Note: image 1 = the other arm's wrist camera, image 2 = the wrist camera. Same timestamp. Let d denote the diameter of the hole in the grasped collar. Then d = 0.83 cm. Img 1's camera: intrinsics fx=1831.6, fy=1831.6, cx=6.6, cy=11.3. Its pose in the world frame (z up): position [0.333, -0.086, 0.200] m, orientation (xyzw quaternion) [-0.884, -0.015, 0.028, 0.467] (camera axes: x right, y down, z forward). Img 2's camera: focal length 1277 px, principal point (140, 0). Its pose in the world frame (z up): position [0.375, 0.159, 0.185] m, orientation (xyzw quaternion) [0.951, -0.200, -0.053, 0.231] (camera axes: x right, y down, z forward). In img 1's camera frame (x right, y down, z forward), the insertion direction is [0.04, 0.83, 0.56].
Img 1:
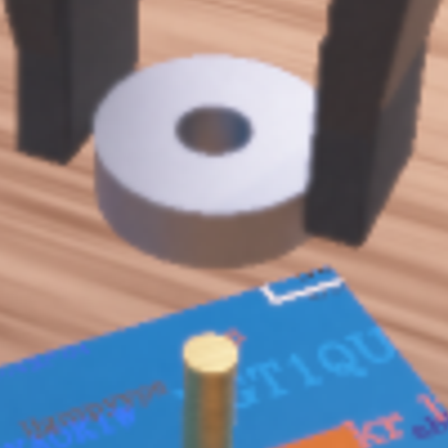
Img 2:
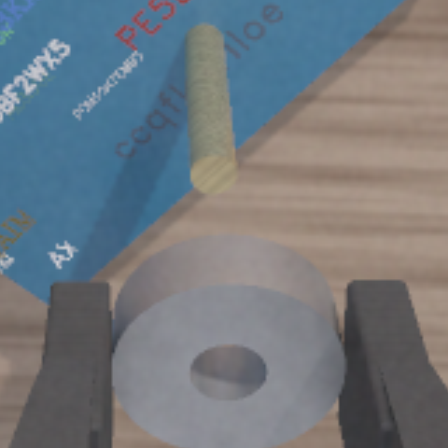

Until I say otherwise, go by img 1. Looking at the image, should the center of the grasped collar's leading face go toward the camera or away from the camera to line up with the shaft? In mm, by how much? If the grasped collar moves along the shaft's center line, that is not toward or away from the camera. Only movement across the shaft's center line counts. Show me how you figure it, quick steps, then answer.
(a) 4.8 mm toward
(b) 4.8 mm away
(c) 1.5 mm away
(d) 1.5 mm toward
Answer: Img 1: leading end at (213, 188), shaft at (210, 353)
Img 2: leading end at (224, 319), shaft at (213, 174)
Let g be the gap along the axis, d the offset away from img 1's camera, and s the offset to the right in img 1
s ≈ -0.4 mm
In img 1 it looks 17.3 mm out along the axis: 0.71 g + 0.7 d = 17.3
In img 2 it looks 16.2 mm out along the axis: 0.58 g - 0.79 d - 0.22 s = 16.2
Solving: g = 25.8 mm, d = -1.5 mm
=> c
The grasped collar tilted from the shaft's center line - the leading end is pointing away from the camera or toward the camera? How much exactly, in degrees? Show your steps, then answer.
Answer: If it were straight, the grasped collar would be seen about 50° from end-on
It's seen about 48° from end-on
Its rear end leans 50 - 48 = 2° toward the camera, so its leading end points away from the camera
=> 2 degrees away
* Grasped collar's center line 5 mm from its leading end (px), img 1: (213, 153)
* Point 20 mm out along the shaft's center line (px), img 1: (215, 221)
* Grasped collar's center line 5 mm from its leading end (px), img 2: (226, 351)
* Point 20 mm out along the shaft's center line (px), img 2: (220, 274)
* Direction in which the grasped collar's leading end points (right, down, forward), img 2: [0.01, -0.50, 0.87]
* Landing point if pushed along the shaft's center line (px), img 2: (214, 184)
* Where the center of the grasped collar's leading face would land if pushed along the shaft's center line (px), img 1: (207, 362)
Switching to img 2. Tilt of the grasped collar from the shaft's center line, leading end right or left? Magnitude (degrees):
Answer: 0 degrees
